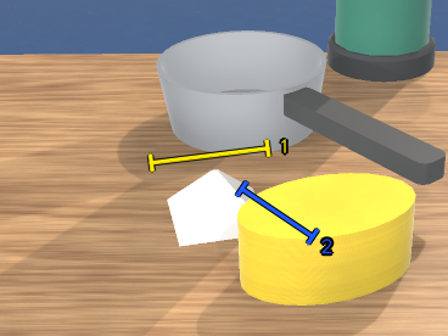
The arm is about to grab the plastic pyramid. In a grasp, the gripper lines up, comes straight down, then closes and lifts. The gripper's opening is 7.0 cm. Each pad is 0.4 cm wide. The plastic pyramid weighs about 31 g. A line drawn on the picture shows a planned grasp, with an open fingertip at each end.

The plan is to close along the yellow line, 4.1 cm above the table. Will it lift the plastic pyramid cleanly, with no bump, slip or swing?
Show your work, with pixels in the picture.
Open fingertips: (151, 162) and (267, 148)
Way in: clear.
Between the pads: nothing. They close 1.0 cm short of it.
Answer: No
